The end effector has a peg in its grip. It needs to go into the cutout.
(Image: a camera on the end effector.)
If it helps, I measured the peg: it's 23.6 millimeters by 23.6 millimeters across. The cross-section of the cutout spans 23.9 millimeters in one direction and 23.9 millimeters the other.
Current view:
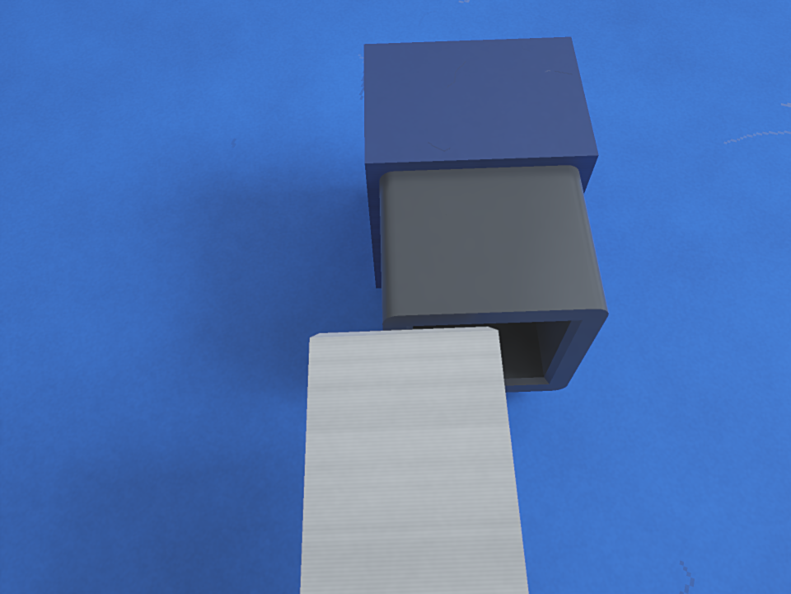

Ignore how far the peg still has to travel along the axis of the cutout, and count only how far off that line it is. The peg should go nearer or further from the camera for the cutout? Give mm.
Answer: Further, 14.7 mm.
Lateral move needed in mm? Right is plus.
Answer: 12.3 mm
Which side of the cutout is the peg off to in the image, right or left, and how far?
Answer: Left, 12.3 mm
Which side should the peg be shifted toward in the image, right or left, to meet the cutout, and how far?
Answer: Right, 12.3 mm
